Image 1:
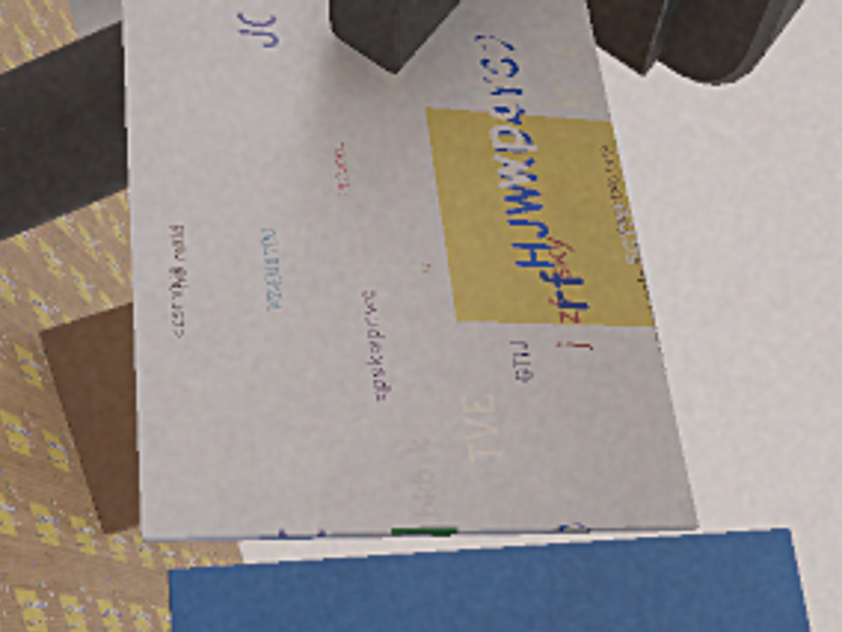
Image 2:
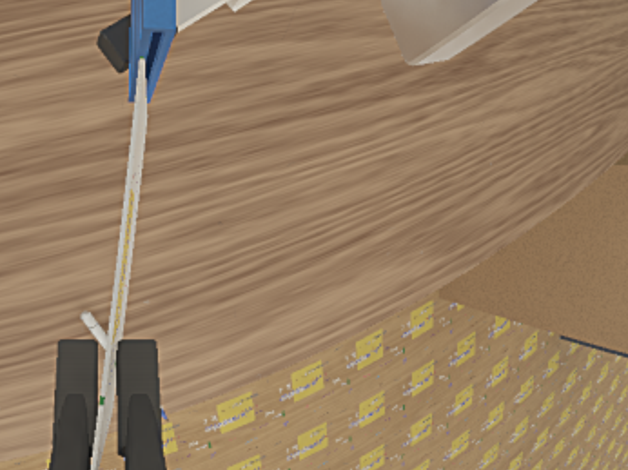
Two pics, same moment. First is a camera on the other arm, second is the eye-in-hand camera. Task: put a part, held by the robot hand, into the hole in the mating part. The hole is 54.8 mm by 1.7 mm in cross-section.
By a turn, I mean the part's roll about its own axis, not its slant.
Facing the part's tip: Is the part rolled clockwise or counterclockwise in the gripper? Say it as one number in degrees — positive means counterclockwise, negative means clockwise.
-5

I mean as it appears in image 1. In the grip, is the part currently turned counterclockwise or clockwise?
clockwise
